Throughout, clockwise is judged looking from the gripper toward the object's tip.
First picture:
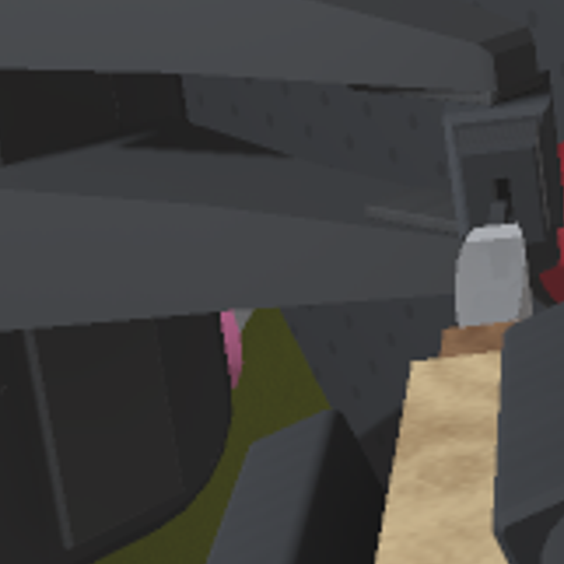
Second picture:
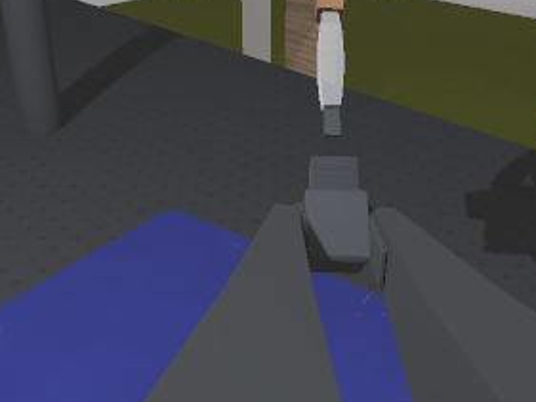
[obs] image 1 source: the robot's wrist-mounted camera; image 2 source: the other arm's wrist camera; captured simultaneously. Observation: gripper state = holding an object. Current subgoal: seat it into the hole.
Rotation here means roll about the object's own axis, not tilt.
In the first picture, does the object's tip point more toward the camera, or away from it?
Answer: away

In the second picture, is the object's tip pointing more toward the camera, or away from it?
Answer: toward

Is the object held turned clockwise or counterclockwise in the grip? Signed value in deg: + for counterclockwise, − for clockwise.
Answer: -19
